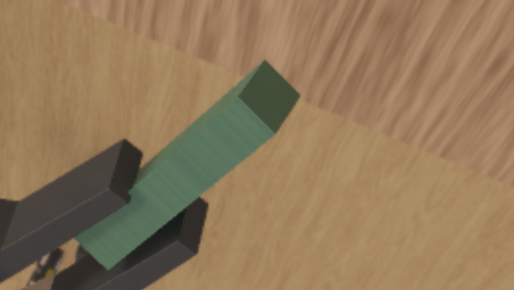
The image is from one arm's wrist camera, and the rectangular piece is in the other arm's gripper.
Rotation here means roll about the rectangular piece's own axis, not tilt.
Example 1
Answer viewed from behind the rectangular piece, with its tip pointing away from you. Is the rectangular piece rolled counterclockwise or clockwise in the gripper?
counterclockwise
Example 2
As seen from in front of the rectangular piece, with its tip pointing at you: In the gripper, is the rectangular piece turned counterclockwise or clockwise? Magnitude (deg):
clockwise, 16°
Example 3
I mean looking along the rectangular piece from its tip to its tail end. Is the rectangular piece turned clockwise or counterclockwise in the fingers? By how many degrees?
clockwise, 16°
